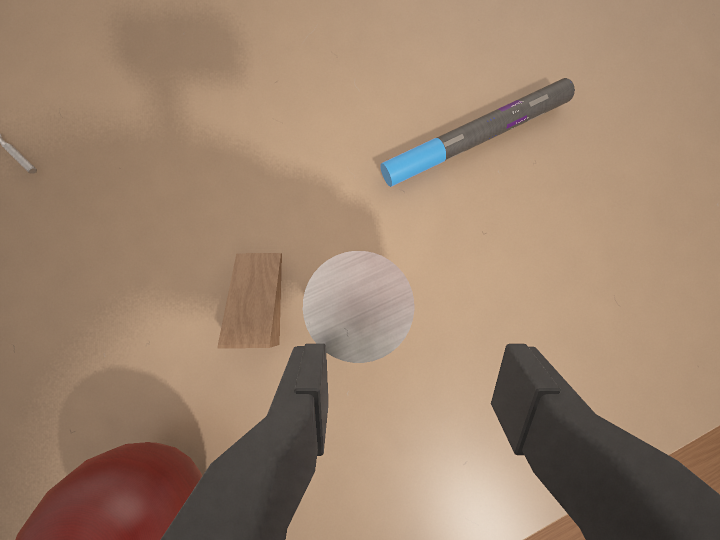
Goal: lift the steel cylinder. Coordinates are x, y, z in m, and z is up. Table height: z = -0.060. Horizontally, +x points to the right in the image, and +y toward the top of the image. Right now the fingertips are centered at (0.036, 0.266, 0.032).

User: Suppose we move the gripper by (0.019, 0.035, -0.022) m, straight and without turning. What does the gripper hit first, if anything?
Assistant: The steel cylinder

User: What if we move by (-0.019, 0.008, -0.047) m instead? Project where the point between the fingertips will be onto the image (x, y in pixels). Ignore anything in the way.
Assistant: (355, 341)
